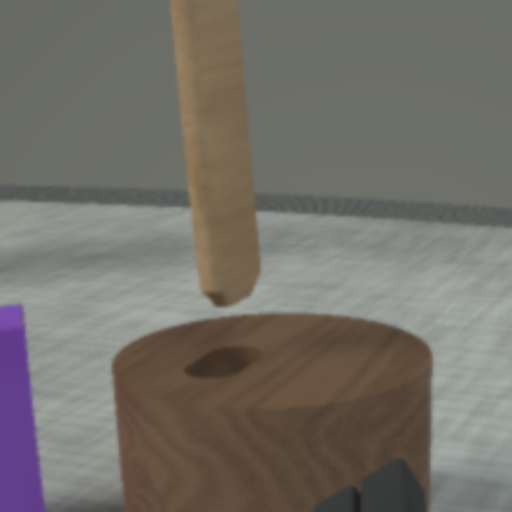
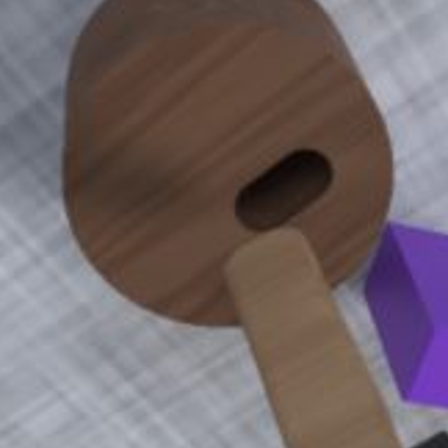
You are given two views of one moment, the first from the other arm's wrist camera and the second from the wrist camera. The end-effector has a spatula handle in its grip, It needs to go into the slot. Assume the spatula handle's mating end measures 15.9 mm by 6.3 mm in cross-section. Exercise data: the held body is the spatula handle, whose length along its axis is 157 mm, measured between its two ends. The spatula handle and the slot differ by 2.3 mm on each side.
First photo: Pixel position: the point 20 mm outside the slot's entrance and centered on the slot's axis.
(220, 256)
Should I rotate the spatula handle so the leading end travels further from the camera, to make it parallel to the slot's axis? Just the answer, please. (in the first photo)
No
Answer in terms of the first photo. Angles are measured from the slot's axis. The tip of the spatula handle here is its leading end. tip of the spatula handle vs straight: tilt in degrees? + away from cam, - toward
+3°
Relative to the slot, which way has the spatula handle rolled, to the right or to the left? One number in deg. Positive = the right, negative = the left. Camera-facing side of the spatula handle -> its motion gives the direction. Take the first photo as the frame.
-10
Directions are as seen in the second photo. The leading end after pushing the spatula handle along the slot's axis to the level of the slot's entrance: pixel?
(254, 222)
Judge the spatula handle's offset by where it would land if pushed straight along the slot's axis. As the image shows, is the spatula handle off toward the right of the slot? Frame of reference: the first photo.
Yes
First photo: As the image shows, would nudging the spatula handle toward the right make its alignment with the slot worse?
Yes
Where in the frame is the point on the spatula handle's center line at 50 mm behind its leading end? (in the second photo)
(325, 400)
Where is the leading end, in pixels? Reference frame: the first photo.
(233, 299)
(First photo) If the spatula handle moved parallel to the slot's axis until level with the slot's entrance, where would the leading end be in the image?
(235, 348)
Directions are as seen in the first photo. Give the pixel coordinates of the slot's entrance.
(224, 361)
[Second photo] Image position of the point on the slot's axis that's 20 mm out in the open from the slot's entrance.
(298, 242)
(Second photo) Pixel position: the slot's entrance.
(283, 191)
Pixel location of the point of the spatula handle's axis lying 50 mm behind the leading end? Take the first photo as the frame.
(207, 36)
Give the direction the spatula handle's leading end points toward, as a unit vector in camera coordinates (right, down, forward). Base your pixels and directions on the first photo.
[0.06, 0.92, 0.38]
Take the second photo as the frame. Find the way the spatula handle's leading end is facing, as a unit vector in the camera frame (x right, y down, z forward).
[-0.27, -0.55, 0.79]
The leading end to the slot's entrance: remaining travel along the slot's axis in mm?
9.7 mm
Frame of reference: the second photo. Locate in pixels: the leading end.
(260, 246)
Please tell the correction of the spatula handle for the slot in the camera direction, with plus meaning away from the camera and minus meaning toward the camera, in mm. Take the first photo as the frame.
-7.9 mm
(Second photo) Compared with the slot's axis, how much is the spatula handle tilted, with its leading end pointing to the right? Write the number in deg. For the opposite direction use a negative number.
-5
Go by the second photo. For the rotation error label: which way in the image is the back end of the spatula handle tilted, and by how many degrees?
Right, 5°
